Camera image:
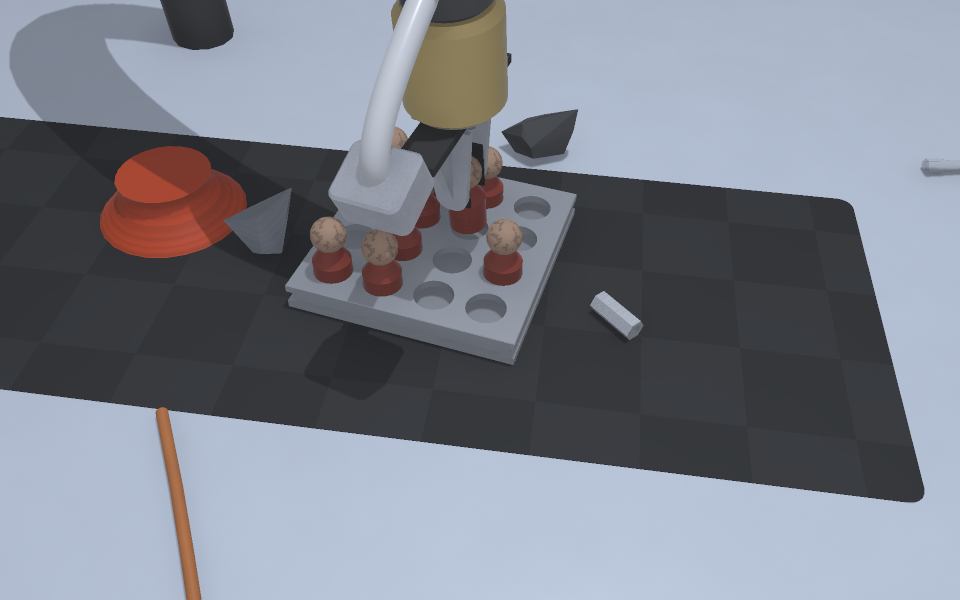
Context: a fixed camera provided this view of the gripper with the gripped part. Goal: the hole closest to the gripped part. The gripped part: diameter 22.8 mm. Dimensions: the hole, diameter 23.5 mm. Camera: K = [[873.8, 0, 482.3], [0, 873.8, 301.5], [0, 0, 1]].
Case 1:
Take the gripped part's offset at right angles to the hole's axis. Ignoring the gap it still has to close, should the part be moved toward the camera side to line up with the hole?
No
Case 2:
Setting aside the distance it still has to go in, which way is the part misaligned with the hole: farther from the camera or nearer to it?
Nearer
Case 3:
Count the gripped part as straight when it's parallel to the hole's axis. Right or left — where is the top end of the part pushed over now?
It is pushed over to the left.
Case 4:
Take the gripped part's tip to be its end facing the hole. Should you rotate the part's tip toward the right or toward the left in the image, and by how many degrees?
Toward the left, 3°
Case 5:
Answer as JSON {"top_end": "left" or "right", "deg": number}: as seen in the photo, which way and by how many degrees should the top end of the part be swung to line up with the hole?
{"top_end": "right", "deg": 3}
